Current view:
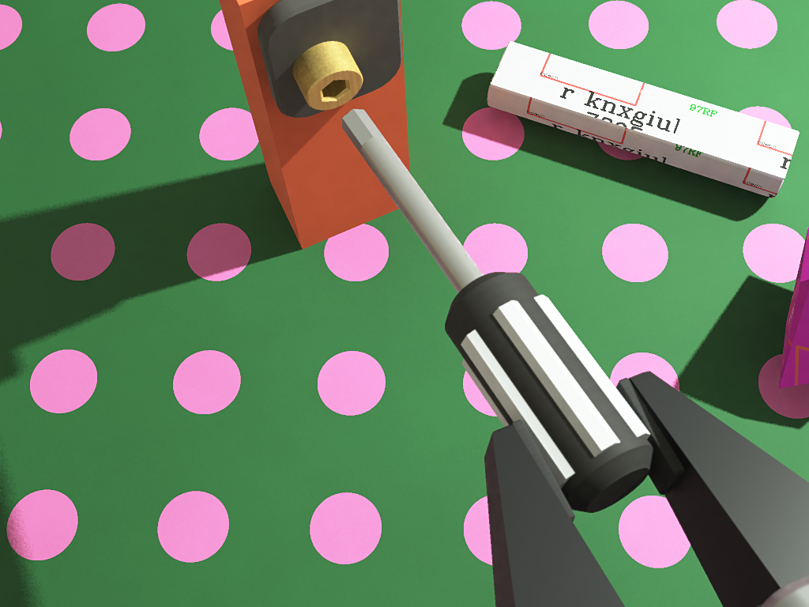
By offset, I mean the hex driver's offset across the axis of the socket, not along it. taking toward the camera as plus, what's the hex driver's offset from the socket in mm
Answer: +3.7 mm
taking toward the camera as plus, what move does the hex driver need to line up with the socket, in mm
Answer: -3.7 mm
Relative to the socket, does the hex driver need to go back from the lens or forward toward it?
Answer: Back from the lens, 3.7 mm.
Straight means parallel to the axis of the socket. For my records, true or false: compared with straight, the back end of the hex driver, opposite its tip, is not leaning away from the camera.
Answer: True
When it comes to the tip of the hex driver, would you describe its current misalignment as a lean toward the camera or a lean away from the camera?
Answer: Away
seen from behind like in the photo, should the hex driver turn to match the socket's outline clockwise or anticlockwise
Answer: anticlockwise
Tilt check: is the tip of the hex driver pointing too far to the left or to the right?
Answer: left
